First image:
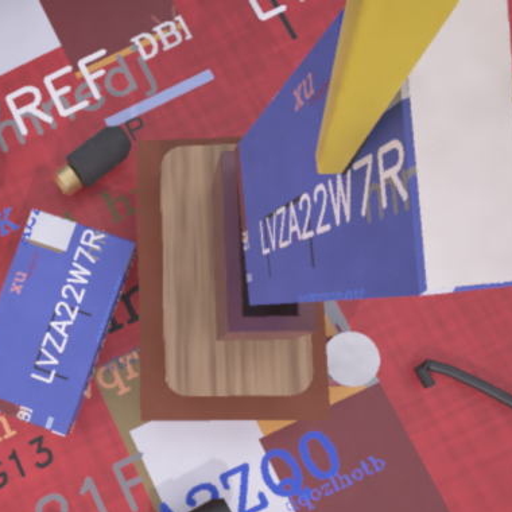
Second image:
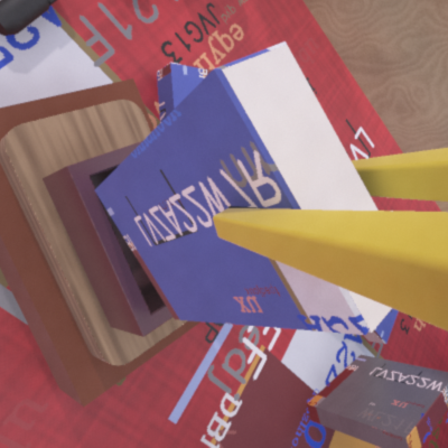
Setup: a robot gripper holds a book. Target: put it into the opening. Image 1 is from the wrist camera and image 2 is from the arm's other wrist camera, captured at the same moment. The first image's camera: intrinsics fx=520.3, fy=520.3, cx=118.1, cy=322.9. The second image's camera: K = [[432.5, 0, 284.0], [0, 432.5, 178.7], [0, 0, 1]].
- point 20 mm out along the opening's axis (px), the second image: (165, 233)
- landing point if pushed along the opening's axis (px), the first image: (264, 228)
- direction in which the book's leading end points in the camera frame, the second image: [-0.56, 0.23, 0.80]
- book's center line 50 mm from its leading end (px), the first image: (315, 198)
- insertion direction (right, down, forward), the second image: [-0.67, 0.13, 0.73]
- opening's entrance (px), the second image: (144, 235)
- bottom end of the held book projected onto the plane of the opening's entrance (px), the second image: (150, 243)
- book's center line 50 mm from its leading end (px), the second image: (201, 226)
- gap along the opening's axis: 6 mm
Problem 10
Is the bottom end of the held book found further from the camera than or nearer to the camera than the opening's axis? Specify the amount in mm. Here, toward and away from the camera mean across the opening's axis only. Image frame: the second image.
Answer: further, 3 mm
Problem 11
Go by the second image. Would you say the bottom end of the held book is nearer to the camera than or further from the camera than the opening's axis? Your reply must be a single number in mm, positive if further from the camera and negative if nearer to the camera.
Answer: 3
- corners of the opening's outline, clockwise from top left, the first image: (237, 165), (290, 163), (298, 314), (243, 315)
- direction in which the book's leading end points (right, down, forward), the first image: [-0.02, -0.02, 1.00]
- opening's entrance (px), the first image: (267, 238)
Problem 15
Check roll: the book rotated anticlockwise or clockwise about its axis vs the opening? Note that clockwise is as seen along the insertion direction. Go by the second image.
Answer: anticlockwise
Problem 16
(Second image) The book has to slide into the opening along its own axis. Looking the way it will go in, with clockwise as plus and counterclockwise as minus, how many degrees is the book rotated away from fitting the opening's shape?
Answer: -5°
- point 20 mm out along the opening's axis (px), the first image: (278, 224)
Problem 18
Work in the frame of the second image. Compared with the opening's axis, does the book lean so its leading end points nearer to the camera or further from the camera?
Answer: further
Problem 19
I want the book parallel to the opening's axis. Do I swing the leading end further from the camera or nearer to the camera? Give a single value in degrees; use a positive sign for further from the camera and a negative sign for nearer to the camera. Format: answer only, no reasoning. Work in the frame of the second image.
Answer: -8
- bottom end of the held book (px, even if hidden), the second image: (156, 242)
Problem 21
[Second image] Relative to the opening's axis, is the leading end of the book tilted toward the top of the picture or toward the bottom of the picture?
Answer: down
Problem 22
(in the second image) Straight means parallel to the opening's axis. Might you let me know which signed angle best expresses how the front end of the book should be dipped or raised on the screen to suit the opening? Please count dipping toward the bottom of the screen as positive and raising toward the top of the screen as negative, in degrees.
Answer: -6°
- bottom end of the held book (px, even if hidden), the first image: (267, 224)
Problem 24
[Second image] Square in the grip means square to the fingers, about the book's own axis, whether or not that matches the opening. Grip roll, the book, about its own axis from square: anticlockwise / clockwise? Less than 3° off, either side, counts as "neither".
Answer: anticlockwise
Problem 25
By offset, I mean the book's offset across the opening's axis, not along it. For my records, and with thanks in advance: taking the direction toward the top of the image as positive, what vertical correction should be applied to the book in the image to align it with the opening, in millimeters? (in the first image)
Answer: -4 mm
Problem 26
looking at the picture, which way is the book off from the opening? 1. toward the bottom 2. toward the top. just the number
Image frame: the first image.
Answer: 2
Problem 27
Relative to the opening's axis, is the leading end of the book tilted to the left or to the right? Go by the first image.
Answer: left
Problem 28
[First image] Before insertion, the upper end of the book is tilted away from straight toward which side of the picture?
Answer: Right
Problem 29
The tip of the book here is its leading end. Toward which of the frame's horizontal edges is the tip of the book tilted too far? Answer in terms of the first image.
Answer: Toward the top edge
